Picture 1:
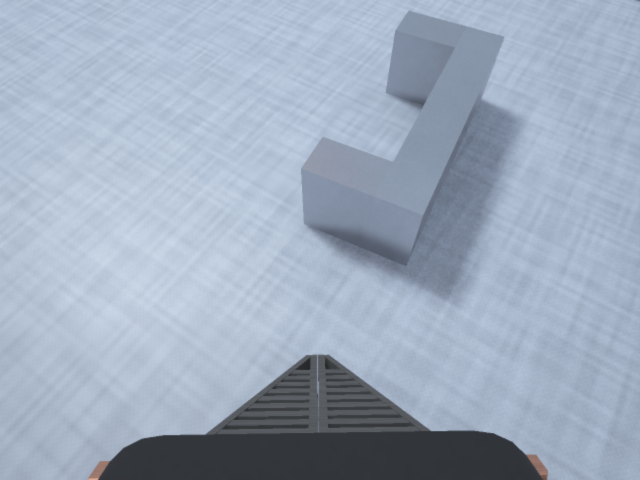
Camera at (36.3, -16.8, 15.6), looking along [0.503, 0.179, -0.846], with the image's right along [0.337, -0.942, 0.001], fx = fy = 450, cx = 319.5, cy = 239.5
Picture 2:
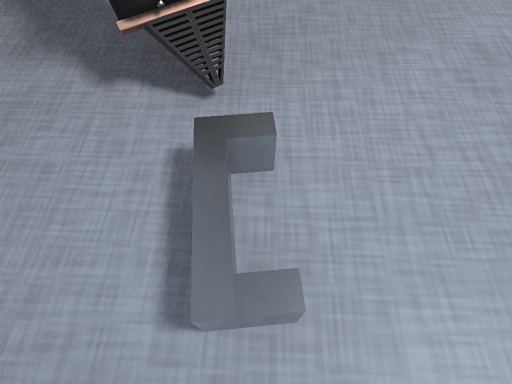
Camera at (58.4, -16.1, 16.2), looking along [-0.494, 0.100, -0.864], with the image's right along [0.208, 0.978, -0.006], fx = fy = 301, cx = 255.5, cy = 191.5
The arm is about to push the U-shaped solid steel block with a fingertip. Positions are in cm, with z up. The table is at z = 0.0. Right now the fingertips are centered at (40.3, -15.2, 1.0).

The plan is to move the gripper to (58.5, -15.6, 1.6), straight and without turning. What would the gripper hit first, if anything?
The U-shaped solid steel block
